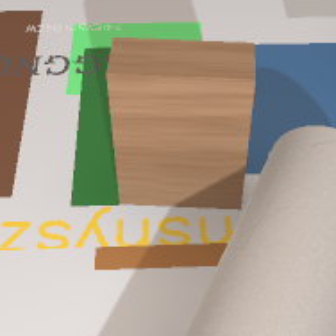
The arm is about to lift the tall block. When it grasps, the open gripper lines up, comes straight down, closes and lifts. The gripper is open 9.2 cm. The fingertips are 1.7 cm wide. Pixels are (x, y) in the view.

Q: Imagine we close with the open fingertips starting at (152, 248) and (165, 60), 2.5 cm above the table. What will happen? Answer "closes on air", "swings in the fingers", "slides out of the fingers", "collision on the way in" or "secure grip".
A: secure grip
